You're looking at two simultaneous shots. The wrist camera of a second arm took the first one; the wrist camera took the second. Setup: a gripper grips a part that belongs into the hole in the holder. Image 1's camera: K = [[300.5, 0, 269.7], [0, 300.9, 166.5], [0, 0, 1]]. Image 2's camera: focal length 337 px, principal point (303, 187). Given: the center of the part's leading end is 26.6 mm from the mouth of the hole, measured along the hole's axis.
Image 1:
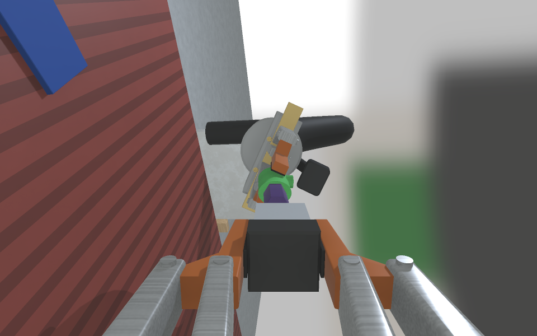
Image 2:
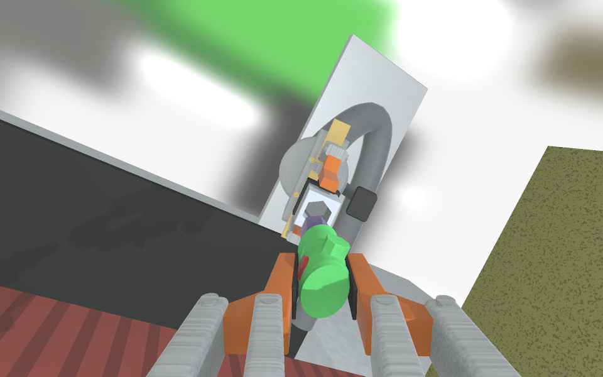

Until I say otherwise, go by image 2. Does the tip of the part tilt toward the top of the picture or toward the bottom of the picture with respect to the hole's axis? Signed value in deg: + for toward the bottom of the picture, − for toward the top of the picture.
-3
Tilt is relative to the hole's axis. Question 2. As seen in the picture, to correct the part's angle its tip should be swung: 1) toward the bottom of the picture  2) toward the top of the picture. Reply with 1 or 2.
1
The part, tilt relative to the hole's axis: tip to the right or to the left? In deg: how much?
2° left
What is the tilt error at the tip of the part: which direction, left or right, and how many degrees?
Left, 2°
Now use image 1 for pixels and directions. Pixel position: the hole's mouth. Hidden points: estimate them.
(280, 223)
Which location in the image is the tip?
(277, 207)
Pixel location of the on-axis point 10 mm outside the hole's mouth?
(279, 215)
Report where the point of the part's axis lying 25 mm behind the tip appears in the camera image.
(274, 191)
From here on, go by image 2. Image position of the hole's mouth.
(317, 213)
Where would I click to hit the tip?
(314, 228)
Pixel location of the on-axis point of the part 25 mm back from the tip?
(318, 249)
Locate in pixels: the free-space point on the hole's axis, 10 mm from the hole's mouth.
(317, 218)
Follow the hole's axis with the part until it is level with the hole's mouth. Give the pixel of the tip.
(314, 214)
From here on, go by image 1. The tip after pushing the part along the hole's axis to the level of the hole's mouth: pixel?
(278, 226)
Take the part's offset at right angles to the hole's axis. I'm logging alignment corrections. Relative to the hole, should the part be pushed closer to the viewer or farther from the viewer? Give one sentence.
It should be pushed closer to the viewer.
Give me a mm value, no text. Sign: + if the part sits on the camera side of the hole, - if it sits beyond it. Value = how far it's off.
-1.4
